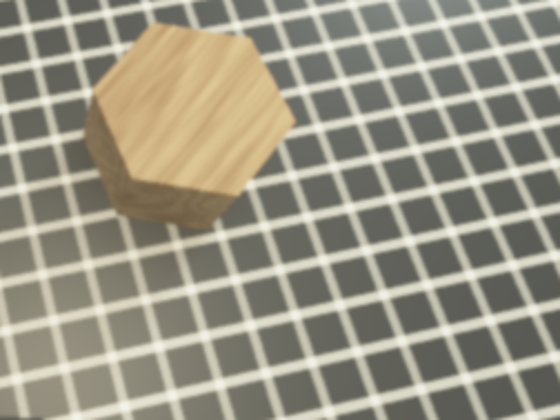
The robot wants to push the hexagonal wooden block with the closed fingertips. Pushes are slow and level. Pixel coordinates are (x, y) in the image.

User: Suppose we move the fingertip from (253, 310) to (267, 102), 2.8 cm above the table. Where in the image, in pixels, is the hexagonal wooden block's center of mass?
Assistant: (181, 129)

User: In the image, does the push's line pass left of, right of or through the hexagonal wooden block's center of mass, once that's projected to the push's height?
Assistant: Right of it

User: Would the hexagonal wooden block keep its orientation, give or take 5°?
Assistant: No.
